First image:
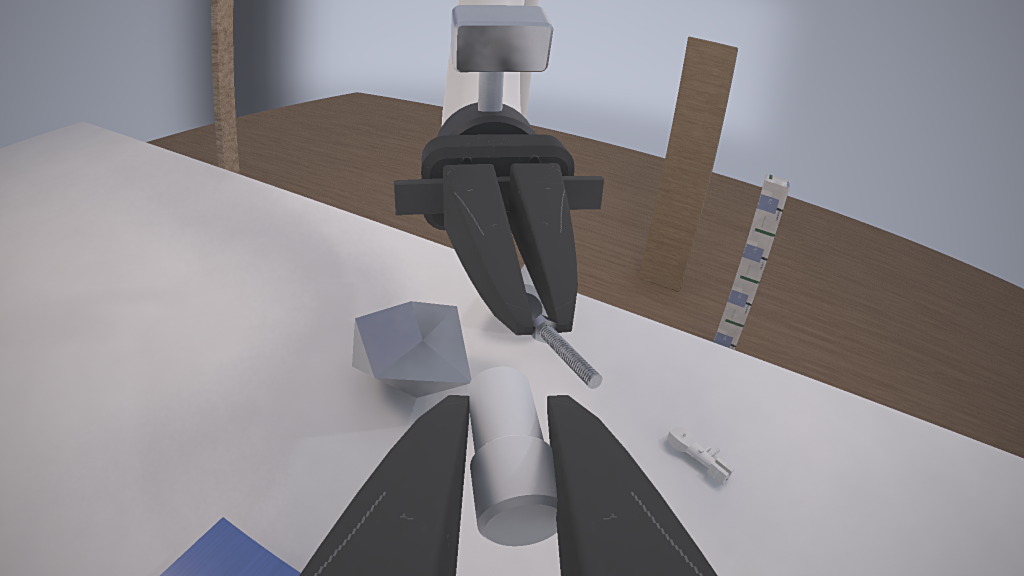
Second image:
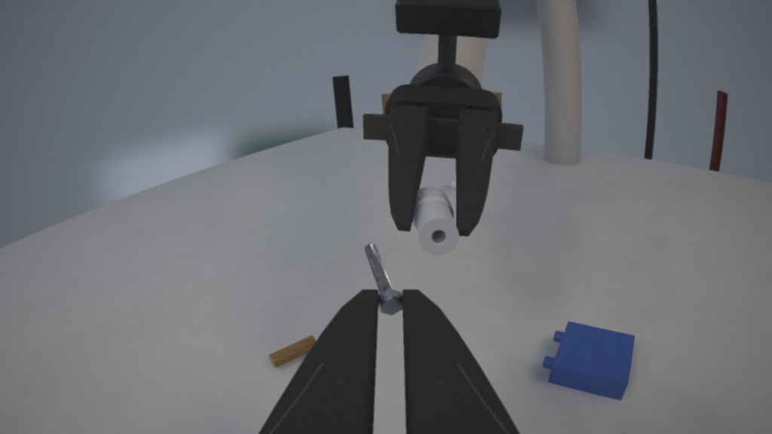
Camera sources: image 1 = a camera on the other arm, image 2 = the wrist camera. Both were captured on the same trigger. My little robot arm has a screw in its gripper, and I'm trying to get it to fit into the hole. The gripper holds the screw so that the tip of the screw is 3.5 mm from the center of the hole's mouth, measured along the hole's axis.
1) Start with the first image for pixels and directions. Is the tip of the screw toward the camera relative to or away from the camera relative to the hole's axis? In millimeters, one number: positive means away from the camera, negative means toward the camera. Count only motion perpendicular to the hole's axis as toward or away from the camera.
11.1
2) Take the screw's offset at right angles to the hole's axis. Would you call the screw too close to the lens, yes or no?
No
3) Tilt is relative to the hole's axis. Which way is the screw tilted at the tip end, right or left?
Right
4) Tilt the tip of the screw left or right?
Left
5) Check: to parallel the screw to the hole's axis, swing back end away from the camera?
no
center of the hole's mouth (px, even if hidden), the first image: [498, 390]
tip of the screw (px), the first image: [595, 382]
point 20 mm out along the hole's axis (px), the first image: [490, 343]
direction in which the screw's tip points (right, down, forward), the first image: [0.38, 0.38, -0.84]
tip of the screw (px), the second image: [370, 248]
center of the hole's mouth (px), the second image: [438, 237]
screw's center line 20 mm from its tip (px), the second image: [381, 277]
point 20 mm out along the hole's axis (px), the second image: [444, 259]
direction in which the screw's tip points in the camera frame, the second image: [-0.23, -0.47, 0.85]
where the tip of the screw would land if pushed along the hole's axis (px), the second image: [370, 244]
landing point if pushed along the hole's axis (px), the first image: [598, 390]
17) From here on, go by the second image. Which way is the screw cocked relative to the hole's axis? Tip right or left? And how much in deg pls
13.4° left
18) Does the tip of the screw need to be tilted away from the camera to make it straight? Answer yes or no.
yes
